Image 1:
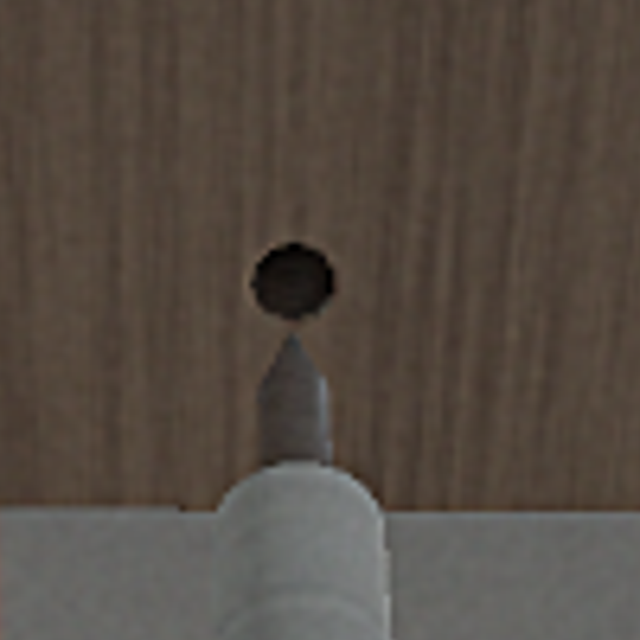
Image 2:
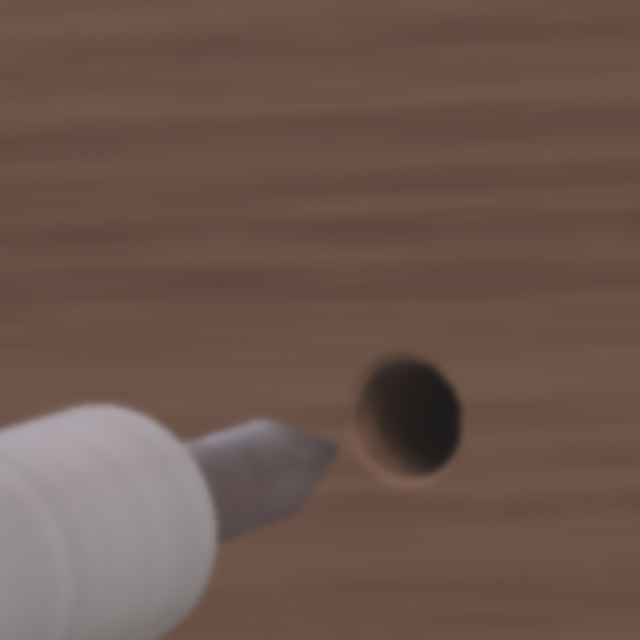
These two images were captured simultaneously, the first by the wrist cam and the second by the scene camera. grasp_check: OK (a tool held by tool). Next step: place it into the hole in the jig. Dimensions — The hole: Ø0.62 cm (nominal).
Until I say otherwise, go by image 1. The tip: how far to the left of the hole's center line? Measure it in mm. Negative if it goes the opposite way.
0.4
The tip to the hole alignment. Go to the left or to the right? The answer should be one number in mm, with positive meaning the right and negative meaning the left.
0.4
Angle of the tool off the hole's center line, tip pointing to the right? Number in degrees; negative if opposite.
1
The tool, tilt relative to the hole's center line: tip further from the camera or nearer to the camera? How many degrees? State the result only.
Nearer, 2°
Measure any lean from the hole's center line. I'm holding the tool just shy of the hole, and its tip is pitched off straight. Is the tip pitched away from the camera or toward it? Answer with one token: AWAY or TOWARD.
TOWARD
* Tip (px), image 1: (291, 339)
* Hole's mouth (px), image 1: (292, 284)
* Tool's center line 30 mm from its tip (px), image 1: (299, 584)
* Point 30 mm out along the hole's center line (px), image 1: (308, 500)
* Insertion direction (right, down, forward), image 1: [0.00, -0.66, 0.75]
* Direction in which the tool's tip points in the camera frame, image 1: [0.02, -0.69, 0.72]
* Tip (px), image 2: (332, 448)
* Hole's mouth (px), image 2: (405, 420)
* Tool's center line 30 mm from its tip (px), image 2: (51, 545)
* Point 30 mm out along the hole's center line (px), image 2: (116, 501)
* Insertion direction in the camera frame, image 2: [0.39, -0.09, 0.92]
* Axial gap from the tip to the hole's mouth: 8.2 mm
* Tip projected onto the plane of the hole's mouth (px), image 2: (406, 427)
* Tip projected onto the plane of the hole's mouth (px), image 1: (287, 284)
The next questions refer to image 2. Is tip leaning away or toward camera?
away
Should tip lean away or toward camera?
toward
